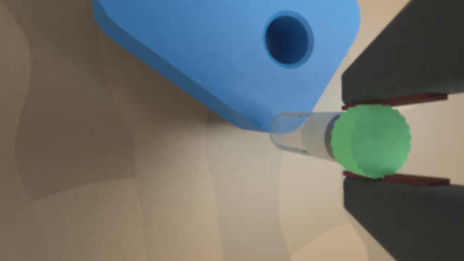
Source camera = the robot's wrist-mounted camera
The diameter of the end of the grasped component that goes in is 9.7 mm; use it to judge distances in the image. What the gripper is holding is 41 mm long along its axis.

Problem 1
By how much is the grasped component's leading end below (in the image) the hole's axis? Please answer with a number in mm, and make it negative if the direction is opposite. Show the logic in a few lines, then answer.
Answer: Tip at (286, 131), hole at (289, 39)
Gap along the axis ≈ 7.9 mm
Pushed straight in, it lands at (272, 129)
Its miss has a component of 87.8 px toward the bottom of the picture
Scale that way ≈ 3.73 px/mm
Offset = 87.8 / 3.73 = 23.5 mm
Final answer: 23.5

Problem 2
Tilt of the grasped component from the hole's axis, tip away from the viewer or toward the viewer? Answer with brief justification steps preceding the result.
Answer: Tip at (286, 131)
30 mm back along its center line: (348, 138)
If it were straight, that would be at (357, 138)
The difference has a component of 8.8 px toward the viewer
At about 4.41 px/mm, that's 8.8 / 4.41 = 2.0 mm
Its rear end leans asin(2.0 / 30) = 4° that way, so its tip points away from the viewer
Final answer: away

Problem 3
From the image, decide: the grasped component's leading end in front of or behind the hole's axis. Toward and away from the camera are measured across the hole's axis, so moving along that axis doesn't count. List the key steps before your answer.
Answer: Tip at (286, 131), hole at (289, 39)
Gap along the axis ≈ 7.9 mm
Pushed straight in, it lands at (272, 129)
Its miss has a component of 26.8 px toward the viewer
Scale that way ≈ 3.33 px/mm
Offset = 26.8 / 3.33 = 8.0 mm
Final answer: in front

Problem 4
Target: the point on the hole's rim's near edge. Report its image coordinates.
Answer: (266, 40)

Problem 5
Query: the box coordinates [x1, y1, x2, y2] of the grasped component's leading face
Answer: [269, 113, 301, 148]

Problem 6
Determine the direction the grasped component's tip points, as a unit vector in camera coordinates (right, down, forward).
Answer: [-0.41, -0.04, 0.91]
